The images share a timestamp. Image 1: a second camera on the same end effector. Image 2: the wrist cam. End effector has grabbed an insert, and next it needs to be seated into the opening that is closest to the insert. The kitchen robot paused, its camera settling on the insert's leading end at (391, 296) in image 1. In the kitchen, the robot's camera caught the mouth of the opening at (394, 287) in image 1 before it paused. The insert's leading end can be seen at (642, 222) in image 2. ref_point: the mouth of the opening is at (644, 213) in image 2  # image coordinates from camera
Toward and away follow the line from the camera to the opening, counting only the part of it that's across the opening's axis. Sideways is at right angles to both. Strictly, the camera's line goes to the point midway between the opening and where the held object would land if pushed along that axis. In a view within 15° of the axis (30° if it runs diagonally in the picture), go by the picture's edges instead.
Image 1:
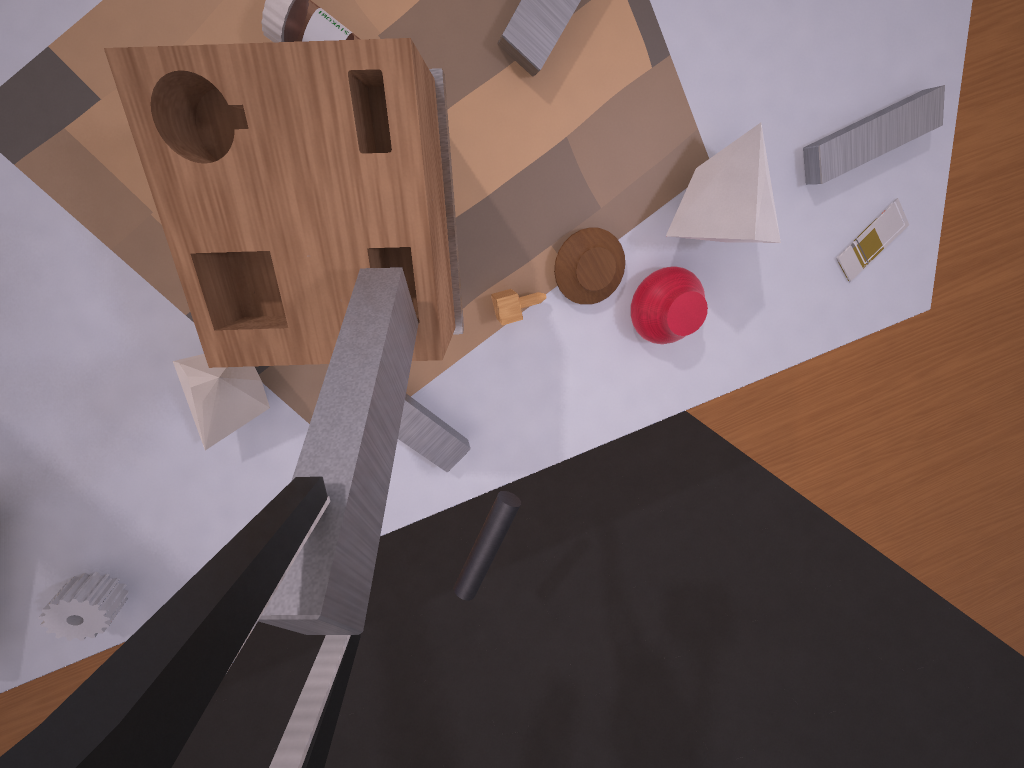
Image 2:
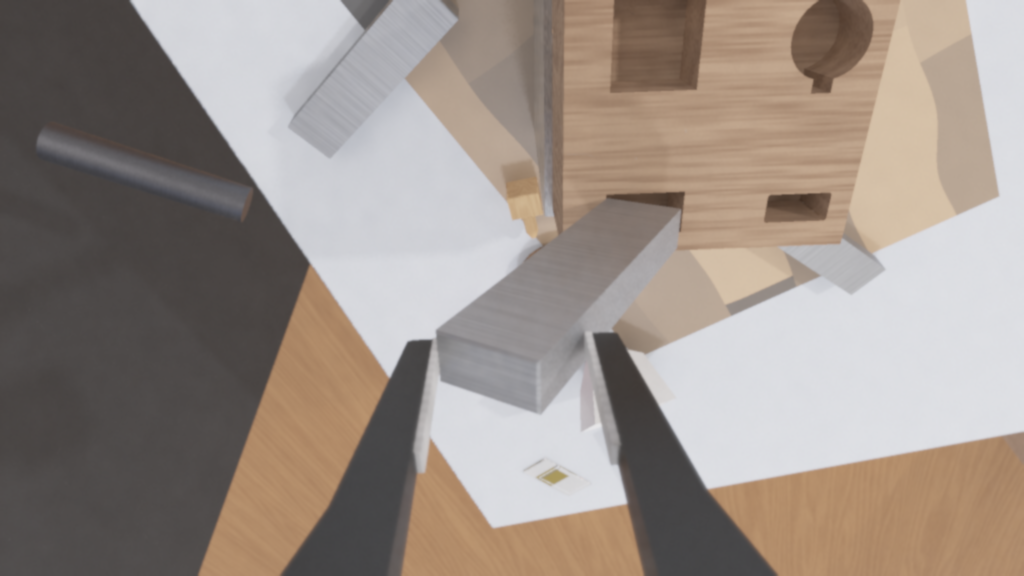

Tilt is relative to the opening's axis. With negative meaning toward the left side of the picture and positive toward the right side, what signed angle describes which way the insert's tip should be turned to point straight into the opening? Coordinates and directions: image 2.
-25°

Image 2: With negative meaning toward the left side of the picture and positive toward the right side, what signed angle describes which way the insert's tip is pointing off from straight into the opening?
+25°

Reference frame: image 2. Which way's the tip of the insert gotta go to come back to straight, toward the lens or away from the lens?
Toward

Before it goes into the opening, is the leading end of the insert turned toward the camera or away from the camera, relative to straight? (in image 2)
away

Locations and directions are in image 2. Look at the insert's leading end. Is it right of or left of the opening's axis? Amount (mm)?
2 mm left
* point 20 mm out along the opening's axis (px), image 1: (377, 299)
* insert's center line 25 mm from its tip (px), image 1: (376, 357)
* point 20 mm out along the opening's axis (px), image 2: (658, 238)
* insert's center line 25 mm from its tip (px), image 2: (612, 250)
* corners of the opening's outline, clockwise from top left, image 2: (606, 194), (685, 191), (680, 232), (604, 235)
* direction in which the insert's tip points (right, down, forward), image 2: [0.50, -0.40, 0.77]
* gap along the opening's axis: 6 mm
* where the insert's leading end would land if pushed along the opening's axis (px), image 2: (638, 214)
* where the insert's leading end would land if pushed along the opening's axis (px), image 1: (396, 292)

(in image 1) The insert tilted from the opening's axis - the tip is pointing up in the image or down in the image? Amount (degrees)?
31 deg up

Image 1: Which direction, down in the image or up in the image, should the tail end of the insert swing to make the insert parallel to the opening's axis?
up
